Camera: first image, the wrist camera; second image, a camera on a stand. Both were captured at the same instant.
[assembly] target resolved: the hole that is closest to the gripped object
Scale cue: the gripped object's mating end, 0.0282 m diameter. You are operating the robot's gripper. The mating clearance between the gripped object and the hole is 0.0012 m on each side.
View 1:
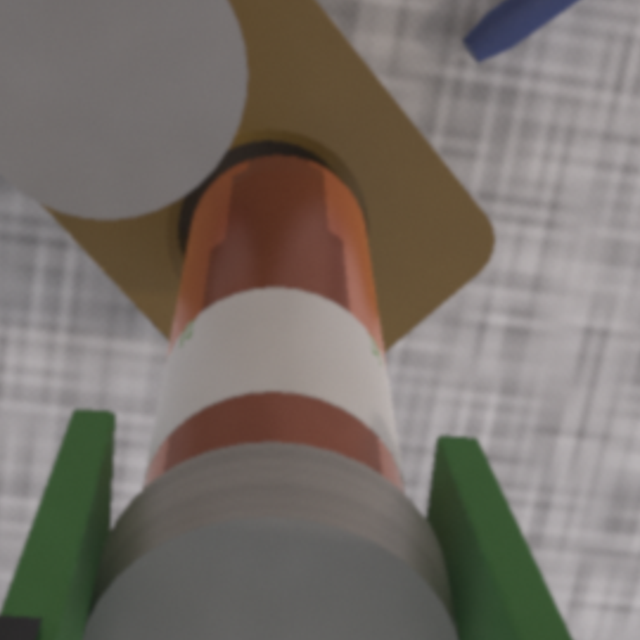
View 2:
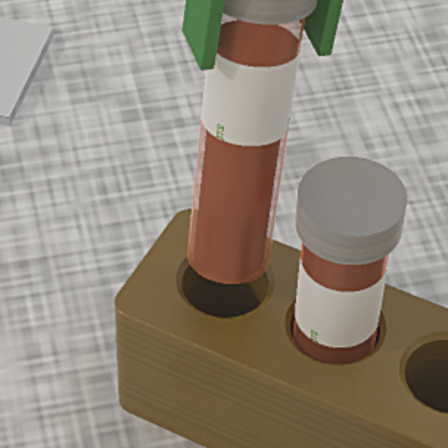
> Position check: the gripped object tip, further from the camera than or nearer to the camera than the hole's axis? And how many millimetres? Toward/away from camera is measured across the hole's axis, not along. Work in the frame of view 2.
Nearer, 1 mm
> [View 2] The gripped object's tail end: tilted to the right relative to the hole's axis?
Yes
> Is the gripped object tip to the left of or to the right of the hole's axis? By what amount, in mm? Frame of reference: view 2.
Right, 1 mm
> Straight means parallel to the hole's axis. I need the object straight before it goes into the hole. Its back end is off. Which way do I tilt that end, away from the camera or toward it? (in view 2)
Toward the camera.
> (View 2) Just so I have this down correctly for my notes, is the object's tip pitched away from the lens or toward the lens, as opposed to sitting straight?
Toward
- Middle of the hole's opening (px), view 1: (268, 232)
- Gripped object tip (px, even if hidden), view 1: (278, 239)
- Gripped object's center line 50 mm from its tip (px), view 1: (275, 369)
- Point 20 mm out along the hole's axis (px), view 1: (283, 258)
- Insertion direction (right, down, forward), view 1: [-0.12, -0.33, 0.94]
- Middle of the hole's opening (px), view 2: (225, 279)
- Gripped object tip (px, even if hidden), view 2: (227, 259)
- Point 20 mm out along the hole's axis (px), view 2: (227, 241)
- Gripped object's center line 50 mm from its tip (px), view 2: (242, 139)
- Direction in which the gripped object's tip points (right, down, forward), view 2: [-0.07, 0.78, 0.62]
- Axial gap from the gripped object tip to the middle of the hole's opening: 12 mm
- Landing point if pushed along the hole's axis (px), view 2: (226, 282)
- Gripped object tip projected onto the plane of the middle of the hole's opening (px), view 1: (269, 224)
